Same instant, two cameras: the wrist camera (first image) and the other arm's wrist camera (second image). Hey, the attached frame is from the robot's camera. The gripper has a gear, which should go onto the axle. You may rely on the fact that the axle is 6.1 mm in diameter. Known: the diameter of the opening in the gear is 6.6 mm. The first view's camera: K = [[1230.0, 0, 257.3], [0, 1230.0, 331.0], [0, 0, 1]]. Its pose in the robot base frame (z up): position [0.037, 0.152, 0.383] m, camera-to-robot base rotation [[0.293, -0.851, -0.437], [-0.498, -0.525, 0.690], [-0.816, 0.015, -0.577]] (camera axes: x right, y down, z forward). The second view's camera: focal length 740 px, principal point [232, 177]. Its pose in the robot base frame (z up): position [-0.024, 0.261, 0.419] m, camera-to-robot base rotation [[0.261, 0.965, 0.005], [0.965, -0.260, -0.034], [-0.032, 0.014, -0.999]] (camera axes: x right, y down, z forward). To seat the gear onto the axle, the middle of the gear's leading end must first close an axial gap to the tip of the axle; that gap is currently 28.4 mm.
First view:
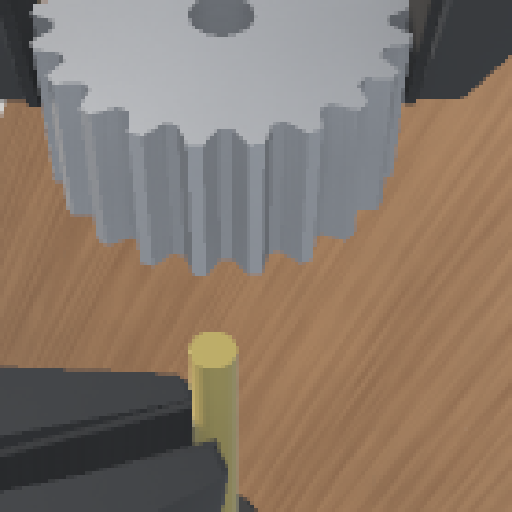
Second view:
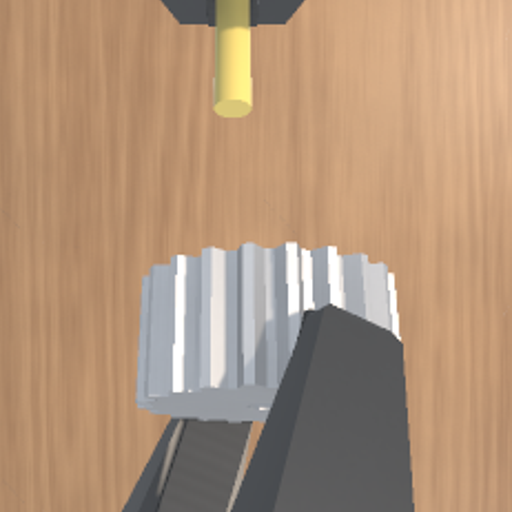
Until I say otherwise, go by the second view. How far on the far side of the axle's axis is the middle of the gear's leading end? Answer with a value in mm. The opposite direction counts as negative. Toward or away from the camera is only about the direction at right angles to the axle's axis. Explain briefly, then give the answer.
The second view: leading end at [267, 284], axle at [232, 108]
The first view: leading end at [223, 147], axle at [212, 349]
Let g be the gap along the axis, d the offset away from the second view's camera, and s the offset to the right in the second view
s ≈ 5.1 mm
In the second view it looks 26.5 mm out along the axis: 0.86 g + 0.5 d - 0.01 s = 26.5
In the first view it looks 1.7 mm across the axis (right is positive): 0.93 d - 0.36 s = 1.7
Solving: g = 28.7 mm, d = 3.8 mm
So: 3.8
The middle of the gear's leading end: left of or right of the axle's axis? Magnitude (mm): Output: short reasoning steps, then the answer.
Leading end at [267, 284], axle at [232, 108]
Gap along the axis ≈ 28.4 mm
Pushed straight on, it lands at [263, 119]
Its miss has a component of 31.0 px right
Scale that way ≈ 6.07 px/mm
Offset = 31.0 / 6.07 = 5.1 mm
So: 5.1 mm right
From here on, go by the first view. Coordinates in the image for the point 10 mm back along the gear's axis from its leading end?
[222, 76]
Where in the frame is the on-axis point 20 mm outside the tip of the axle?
[210, 241]
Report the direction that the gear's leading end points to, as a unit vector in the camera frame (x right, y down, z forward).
[-0.01, 0.62, 0.78]
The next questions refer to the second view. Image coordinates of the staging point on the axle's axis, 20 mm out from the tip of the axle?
[232, 223]
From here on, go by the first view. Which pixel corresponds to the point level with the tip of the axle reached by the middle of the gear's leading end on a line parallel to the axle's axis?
[225, 311]
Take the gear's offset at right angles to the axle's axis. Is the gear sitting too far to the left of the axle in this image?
No
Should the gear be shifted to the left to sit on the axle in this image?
Yes
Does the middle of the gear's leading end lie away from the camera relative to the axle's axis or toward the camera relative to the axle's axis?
away
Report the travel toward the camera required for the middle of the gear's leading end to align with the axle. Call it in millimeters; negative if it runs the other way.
6.2
